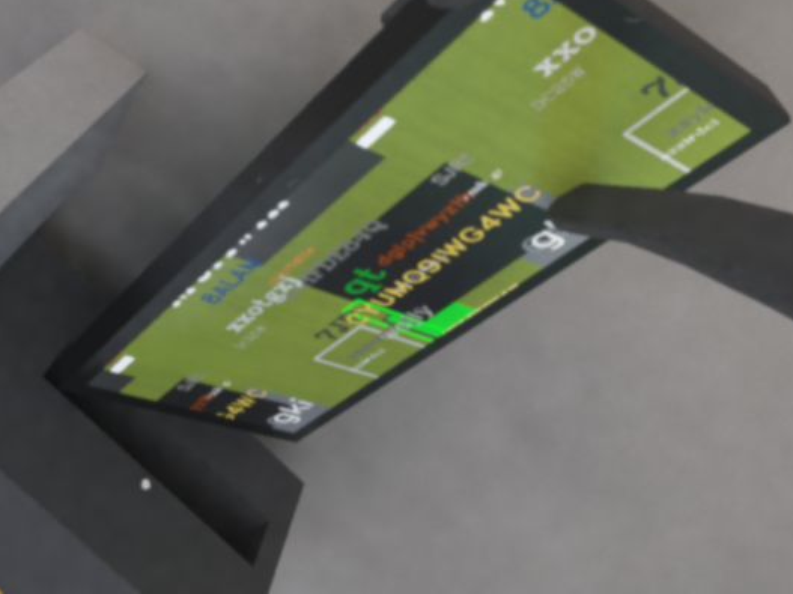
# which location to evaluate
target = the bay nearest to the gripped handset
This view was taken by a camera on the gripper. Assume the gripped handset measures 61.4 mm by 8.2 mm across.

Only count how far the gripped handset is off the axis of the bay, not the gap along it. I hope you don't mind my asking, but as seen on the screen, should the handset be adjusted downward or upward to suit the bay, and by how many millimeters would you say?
Downward, 7.1 mm

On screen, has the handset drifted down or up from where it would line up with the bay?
Up

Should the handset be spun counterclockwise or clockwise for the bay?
Clockwise

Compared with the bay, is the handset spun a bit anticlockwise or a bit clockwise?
anticlockwise

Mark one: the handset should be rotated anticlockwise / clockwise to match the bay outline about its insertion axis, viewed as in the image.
clockwise

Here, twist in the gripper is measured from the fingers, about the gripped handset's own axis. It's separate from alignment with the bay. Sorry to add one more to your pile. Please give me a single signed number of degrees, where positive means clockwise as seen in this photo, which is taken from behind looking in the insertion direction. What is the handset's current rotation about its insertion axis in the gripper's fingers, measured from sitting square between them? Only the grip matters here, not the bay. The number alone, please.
-28

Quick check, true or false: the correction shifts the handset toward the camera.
True

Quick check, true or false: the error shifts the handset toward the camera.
False

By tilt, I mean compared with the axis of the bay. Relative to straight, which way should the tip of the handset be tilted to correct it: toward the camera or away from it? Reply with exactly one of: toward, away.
toward

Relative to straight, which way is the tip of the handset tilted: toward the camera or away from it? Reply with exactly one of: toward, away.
away

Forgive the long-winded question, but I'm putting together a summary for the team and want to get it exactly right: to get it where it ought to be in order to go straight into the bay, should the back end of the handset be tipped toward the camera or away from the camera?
Away

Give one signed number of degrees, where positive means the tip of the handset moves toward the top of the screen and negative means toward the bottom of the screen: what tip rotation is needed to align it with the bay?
5

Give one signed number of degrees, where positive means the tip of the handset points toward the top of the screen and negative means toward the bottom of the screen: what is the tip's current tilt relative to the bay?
-5
